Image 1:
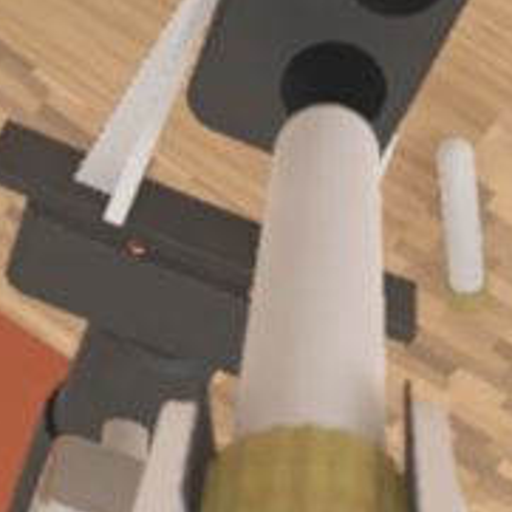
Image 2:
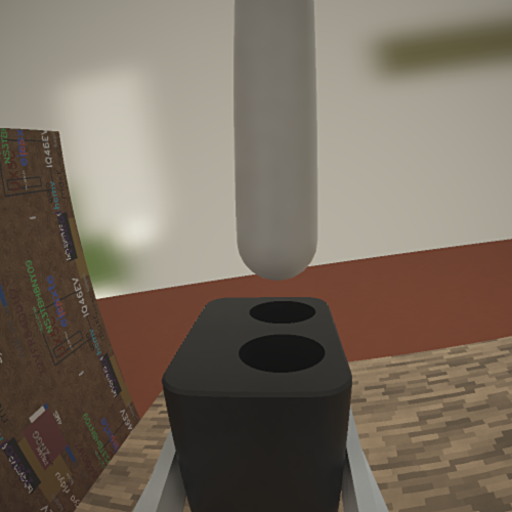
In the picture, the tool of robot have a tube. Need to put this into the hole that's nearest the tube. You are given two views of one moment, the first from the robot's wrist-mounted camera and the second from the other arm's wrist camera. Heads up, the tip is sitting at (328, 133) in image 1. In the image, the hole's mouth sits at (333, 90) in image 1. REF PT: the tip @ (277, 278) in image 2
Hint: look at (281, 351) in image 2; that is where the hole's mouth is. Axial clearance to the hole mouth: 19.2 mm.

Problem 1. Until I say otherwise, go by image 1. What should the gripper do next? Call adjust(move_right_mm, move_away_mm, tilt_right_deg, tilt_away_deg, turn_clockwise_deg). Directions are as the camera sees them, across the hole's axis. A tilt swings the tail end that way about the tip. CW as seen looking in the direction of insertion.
adjust(0.6, 0.3, 0, 0, 0)
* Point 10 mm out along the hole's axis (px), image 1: (332, 112)
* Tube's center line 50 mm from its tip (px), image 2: (274, 67)
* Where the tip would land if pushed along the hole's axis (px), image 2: (279, 351)
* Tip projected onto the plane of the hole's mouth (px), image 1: (330, 88)
